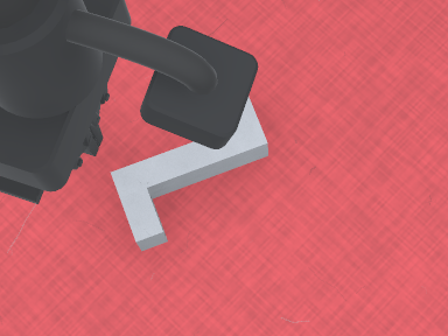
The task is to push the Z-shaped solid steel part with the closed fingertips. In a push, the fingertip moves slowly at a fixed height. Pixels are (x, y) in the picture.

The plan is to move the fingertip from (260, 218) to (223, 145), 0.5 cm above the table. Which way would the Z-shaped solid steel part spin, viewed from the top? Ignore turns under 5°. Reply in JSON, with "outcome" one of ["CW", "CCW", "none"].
{"outcome": "CCW"}
